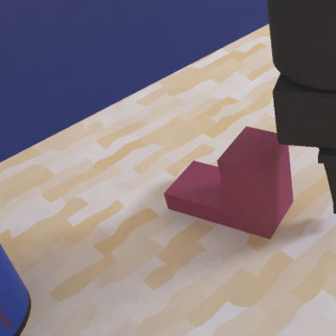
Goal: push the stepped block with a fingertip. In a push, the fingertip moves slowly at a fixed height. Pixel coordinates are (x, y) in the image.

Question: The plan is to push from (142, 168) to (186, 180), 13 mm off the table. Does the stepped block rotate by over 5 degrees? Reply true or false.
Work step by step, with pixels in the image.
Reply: In the image, it goes mostly right.
The center of mass is at (243, 185). Projected to the push's height, it's at (245, 196).
The push's line passes through the center of mass.
Pushing right, through the center of mass, slides it with almost no turn.
Answer: false
